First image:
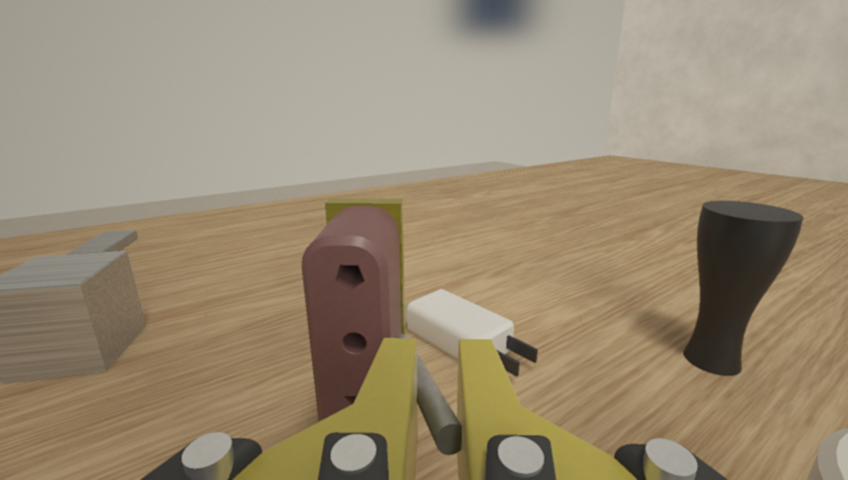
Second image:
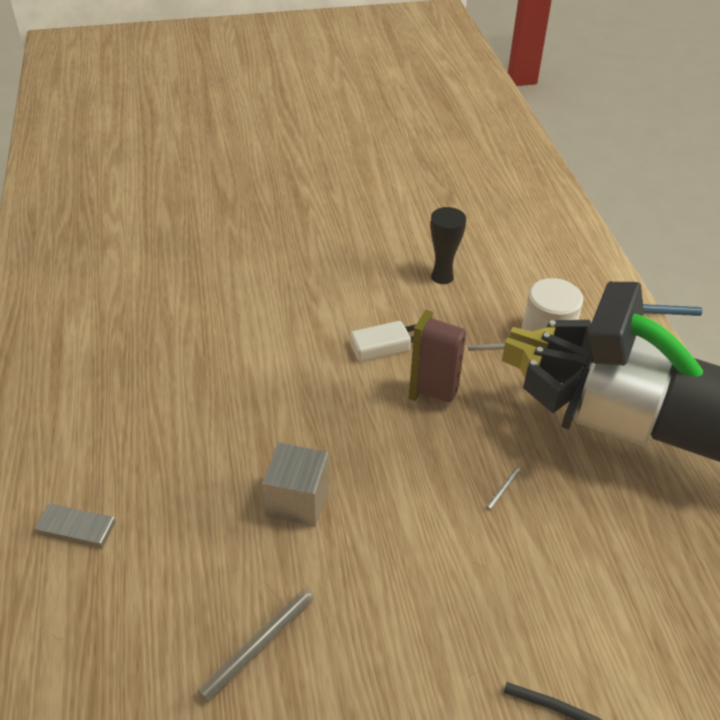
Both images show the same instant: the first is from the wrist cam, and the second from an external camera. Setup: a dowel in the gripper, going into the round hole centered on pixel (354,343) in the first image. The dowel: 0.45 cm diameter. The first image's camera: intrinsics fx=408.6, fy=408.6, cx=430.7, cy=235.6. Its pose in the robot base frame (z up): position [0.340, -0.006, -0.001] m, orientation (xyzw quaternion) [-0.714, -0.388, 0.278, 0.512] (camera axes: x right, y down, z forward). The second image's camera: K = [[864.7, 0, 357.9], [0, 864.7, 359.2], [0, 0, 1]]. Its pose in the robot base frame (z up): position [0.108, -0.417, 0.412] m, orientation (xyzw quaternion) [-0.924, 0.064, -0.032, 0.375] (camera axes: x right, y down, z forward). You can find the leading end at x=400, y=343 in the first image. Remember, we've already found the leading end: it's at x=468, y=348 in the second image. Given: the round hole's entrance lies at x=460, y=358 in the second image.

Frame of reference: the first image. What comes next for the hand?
Tilt the dowel's tail end 10 deg to the left and 19 deg further from the camera, pivoting on its leading end. Move the dowel 11 mm to the left and 4 mm further from the camera. Then slide it straight in.
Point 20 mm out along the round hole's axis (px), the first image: x=335, y=399
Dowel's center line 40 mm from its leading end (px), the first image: x=444, y=425
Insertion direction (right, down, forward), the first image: [0.02, -0.32, 0.95]
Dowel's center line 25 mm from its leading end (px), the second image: x=500, y=346
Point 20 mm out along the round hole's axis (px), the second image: x=485, y=366
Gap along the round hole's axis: 2 mm
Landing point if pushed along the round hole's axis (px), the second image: x=466, y=347
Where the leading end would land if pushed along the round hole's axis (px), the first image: x=401, y=339
